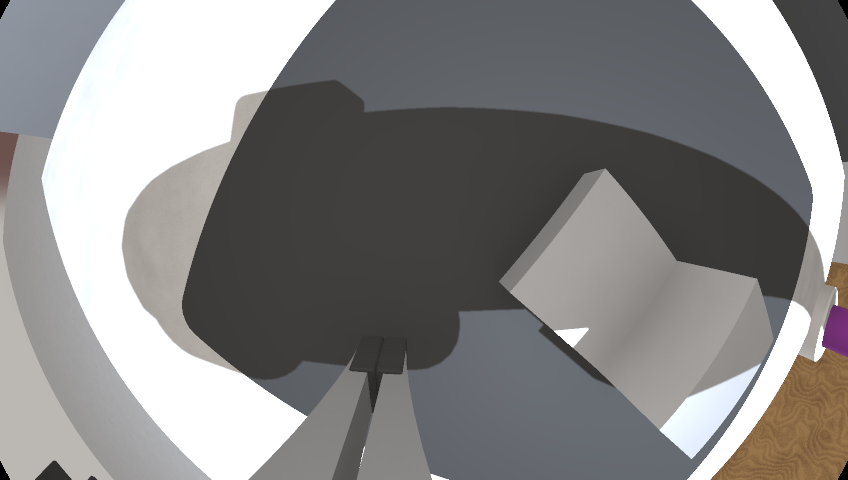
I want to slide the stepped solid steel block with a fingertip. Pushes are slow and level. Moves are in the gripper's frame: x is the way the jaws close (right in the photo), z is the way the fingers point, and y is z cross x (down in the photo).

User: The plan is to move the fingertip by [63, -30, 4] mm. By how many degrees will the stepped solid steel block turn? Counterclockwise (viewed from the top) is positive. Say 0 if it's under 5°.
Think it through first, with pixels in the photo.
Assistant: The push goes from [385, 357] to [565, 274].
In the photo, it goes mostly right.
The center of mass is at [660, 331]. Projected to the push's height, it's at [645, 323].
The push's line passes above the center of mass.
Pushing right, above the center of mass, turns it clockwise.
Answer: -24

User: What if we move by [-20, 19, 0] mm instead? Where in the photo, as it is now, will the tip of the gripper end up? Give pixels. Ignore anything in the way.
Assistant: [338, 392]
